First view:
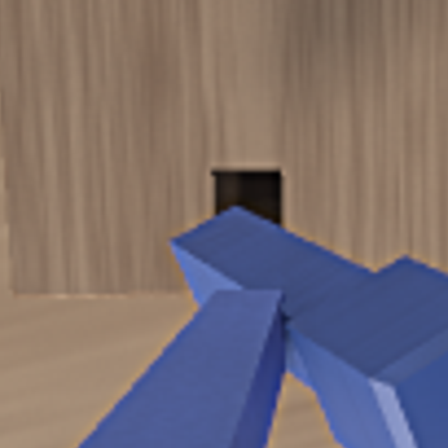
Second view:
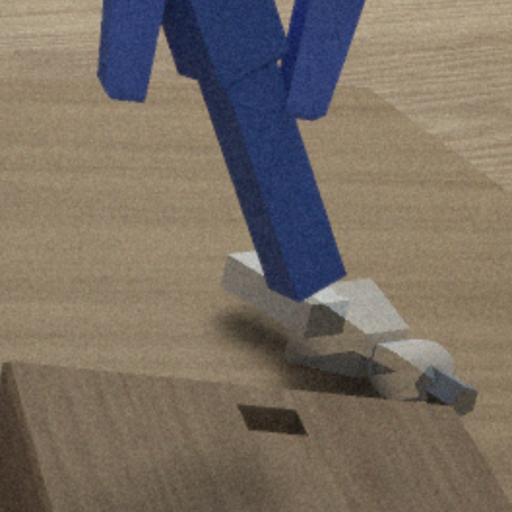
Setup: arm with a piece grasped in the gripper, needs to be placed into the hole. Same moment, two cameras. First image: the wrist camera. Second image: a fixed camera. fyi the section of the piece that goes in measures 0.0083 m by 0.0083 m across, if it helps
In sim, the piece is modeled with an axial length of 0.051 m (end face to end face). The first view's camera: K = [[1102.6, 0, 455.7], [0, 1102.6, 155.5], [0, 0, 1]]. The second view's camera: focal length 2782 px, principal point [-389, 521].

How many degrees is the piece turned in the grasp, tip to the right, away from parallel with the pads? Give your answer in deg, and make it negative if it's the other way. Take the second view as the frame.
29.1
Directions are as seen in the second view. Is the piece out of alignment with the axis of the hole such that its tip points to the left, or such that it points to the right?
Right
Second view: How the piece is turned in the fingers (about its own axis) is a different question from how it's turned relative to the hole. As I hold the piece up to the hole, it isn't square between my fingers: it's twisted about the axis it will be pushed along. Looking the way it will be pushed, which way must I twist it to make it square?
Clockwise
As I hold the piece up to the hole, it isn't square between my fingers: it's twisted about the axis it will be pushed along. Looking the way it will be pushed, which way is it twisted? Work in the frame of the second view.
Counterclockwise
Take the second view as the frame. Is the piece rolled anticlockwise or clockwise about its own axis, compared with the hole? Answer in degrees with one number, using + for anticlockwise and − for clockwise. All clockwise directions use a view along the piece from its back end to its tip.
20.9
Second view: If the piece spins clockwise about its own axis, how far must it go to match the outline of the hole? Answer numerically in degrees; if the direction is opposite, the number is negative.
20.9
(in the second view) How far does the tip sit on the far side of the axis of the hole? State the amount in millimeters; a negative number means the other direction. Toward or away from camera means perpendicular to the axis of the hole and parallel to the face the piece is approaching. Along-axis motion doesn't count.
1.4
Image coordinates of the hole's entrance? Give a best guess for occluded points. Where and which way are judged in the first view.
[247, 203]
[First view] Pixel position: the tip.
[216, 255]
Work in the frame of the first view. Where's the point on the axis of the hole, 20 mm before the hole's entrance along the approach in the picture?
[224, 240]
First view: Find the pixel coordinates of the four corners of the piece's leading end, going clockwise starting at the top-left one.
[168, 240], [235, 205], [262, 269], [197, 305]
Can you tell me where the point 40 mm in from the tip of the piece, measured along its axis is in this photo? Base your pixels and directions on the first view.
[392, 361]
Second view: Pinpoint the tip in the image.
[307, 282]
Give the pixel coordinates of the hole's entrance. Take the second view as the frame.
[272, 419]
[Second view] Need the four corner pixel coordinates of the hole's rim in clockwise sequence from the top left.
[236, 403], [296, 409], [308, 436], [248, 430]
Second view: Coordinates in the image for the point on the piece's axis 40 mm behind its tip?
[225, 37]
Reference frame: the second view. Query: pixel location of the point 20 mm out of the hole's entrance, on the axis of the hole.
[302, 296]
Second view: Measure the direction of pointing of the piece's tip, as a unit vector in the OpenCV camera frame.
[0.39, 0.81, 0.43]
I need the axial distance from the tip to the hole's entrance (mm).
21.7 mm
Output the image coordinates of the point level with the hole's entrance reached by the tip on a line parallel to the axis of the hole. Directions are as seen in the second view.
[275, 416]
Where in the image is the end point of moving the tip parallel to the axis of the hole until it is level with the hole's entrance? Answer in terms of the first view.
[243, 212]
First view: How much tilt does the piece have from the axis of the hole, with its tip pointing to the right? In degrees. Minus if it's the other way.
-29.1
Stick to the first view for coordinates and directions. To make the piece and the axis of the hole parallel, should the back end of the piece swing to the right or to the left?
Left
